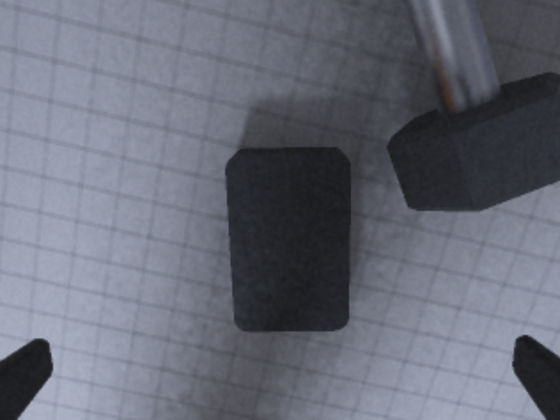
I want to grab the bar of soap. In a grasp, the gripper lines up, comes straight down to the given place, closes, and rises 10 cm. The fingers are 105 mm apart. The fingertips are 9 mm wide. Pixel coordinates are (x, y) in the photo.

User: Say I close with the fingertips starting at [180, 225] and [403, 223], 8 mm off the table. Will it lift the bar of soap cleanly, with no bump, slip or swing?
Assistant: Yes
